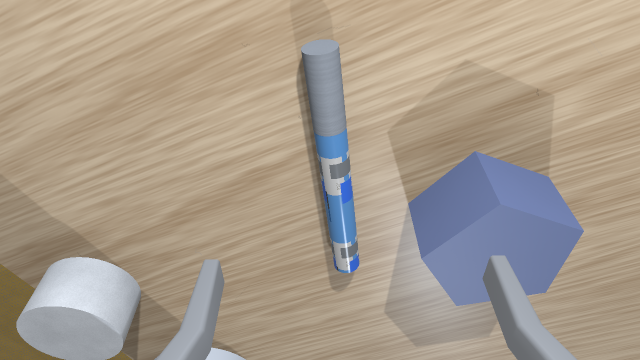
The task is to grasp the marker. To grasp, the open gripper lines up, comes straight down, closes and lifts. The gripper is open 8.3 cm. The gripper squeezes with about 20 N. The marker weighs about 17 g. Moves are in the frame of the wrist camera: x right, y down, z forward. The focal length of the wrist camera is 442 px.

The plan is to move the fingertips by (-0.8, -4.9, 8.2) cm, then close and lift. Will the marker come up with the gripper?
Yes

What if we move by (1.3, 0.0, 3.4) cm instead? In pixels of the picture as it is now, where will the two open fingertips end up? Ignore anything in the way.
(274, 254) and (487, 251)

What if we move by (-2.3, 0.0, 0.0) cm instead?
(148, 271) and (411, 268)

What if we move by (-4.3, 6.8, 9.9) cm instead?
(183, 359) and (337, 357)

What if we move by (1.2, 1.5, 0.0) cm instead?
(260, 318) and (524, 314)

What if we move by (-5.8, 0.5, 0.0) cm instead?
(37, 288) and (300, 285)

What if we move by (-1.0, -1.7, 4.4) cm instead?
(222, 207) and (422, 204)

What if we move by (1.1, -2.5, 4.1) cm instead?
(272, 190) and (475, 187)
